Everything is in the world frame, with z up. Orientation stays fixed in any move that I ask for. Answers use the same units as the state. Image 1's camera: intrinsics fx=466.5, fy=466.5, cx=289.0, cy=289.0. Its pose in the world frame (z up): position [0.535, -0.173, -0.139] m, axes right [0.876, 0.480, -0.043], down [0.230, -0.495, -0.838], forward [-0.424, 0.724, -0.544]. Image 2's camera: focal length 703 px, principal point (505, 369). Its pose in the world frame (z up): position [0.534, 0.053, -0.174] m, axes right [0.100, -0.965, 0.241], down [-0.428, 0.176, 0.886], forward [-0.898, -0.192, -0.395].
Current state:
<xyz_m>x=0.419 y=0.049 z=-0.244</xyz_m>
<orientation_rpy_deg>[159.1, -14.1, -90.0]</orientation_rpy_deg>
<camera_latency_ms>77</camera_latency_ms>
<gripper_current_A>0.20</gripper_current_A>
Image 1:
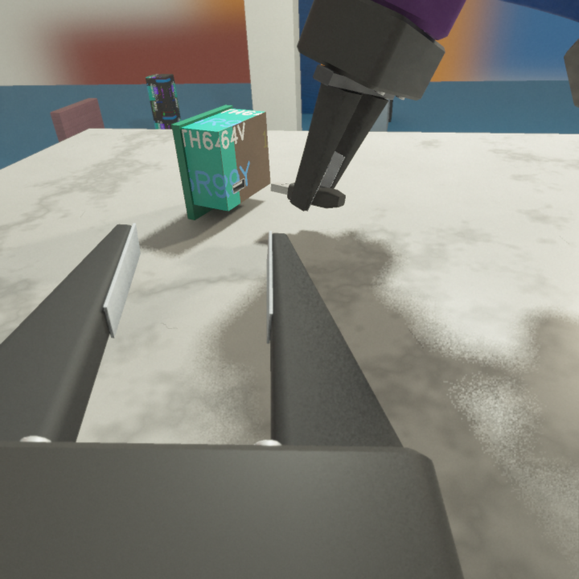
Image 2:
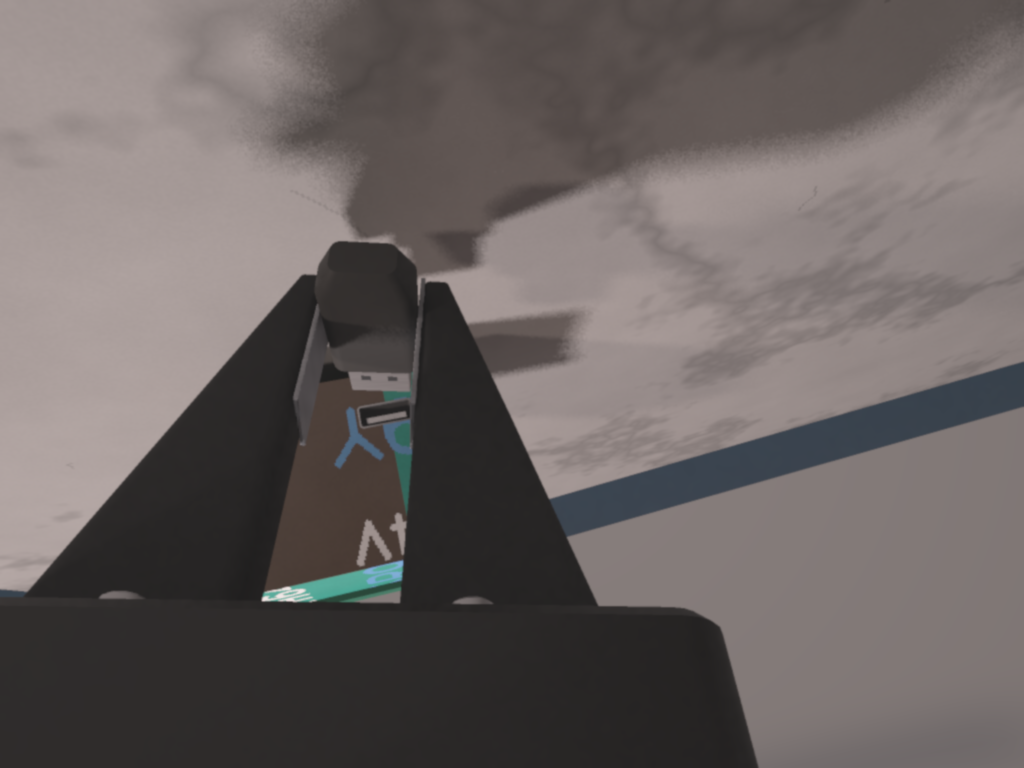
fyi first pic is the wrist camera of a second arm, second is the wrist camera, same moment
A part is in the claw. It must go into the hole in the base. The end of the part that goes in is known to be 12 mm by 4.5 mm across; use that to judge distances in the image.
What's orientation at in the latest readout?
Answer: [159.1, -14.1, -90.0]
